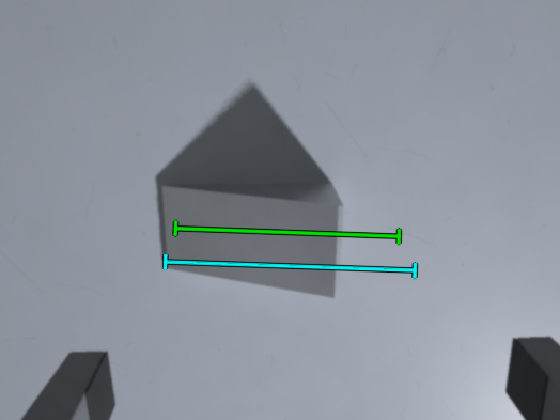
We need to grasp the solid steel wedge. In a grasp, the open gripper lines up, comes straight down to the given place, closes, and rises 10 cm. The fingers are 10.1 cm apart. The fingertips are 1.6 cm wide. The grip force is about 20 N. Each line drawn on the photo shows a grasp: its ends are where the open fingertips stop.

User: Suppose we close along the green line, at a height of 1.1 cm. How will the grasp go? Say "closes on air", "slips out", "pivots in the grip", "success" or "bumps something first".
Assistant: slips out
